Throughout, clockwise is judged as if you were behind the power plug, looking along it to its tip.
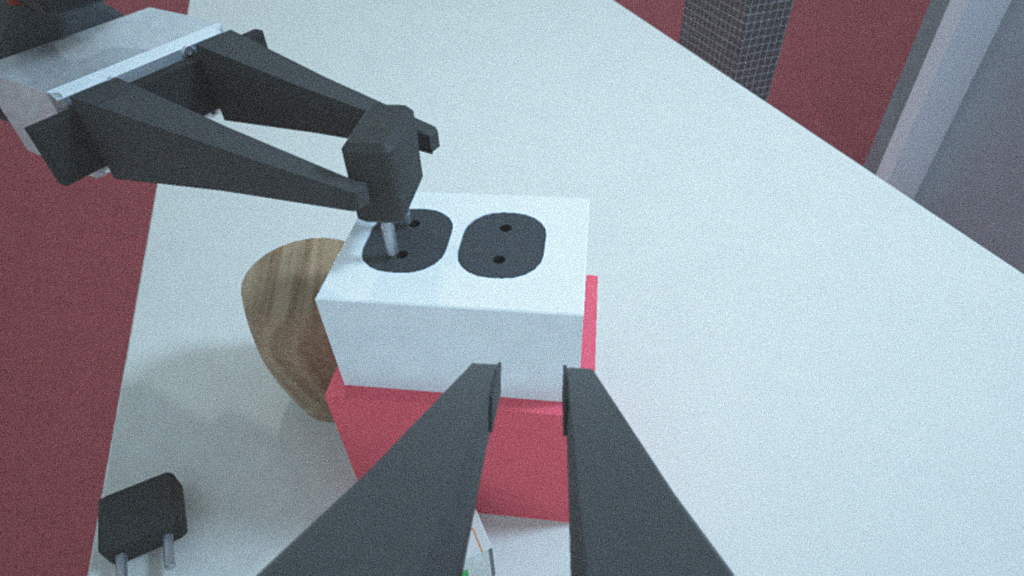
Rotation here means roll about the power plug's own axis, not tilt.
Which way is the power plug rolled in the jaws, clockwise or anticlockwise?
anticlockwise
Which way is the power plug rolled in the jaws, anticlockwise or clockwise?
anticlockwise
